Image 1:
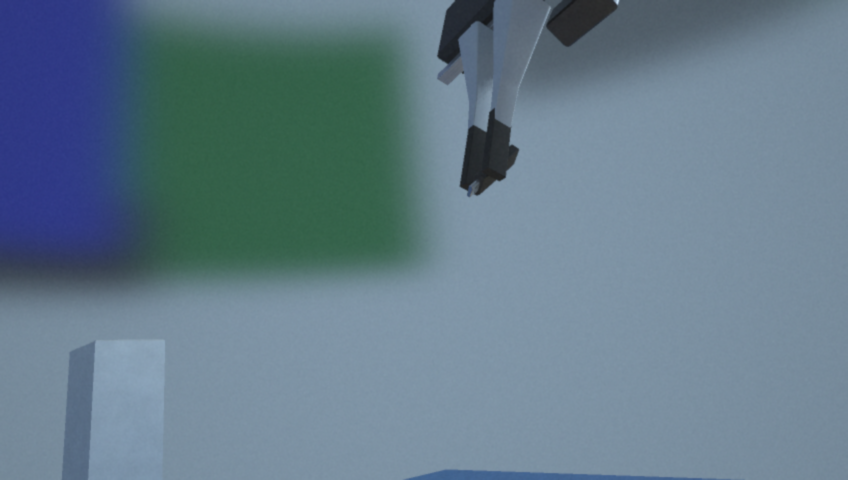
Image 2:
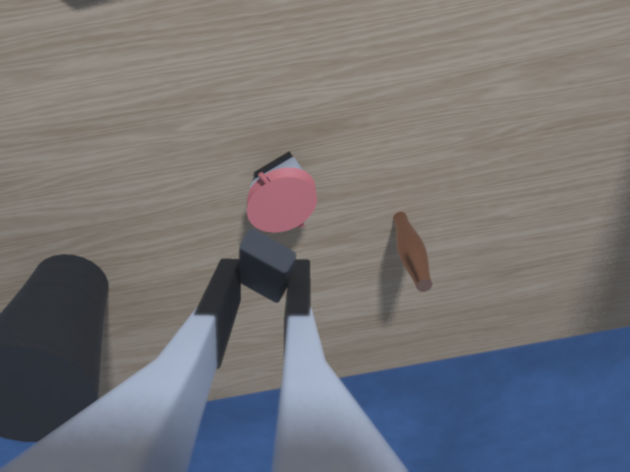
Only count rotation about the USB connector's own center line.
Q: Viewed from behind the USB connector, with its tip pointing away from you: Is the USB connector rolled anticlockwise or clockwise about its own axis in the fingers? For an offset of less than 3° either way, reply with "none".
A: Clockwise
